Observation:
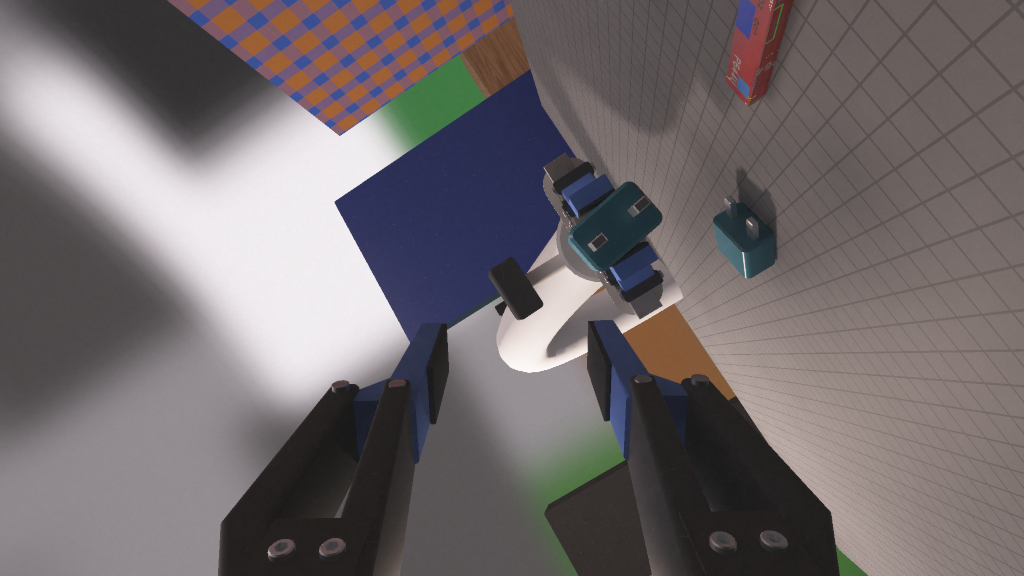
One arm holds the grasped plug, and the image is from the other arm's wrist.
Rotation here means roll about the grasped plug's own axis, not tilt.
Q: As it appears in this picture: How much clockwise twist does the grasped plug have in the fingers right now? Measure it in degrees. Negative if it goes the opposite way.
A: -9
